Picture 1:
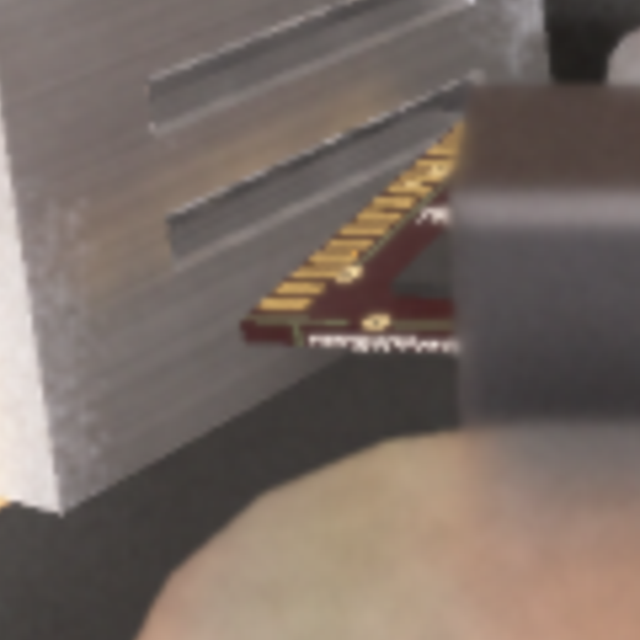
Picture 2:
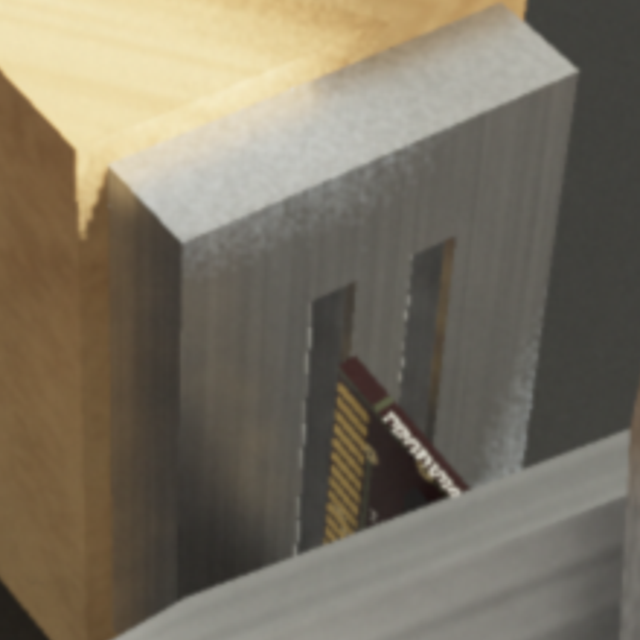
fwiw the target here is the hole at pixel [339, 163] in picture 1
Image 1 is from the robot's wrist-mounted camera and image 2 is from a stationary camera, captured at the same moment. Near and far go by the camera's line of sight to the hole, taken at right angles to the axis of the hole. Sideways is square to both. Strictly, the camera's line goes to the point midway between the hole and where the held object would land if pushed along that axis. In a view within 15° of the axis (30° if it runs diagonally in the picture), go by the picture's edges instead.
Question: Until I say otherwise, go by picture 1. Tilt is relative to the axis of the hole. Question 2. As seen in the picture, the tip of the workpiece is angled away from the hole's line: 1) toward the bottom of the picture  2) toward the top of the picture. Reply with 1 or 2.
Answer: 1

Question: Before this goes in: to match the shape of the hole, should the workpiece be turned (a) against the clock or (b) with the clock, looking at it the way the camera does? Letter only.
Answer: b

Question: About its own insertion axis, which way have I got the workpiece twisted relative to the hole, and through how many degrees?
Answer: Counterclockwise, through 7.7 degrees.

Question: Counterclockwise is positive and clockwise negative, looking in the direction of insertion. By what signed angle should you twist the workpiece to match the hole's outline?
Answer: -7.7°

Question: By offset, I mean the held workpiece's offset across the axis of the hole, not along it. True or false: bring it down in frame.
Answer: False

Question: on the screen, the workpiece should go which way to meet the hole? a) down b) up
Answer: b

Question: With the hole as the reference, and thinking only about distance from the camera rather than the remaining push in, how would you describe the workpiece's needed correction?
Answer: Further from the camera

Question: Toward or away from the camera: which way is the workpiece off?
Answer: Toward the camera

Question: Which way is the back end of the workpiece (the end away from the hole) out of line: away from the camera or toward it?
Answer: Away from the camera
